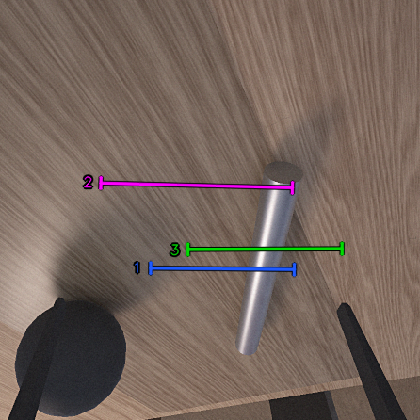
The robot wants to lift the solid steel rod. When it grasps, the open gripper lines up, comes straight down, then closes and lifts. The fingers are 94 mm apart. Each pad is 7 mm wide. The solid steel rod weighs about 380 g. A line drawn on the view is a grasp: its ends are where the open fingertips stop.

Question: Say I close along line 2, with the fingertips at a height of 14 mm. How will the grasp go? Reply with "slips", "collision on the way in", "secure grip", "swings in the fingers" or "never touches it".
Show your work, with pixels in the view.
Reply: Open fingertips: [100, 182] and [292, 187]
Way in: a finger hits the solid steel rod at [293, 196].
Answer: collision on the way in
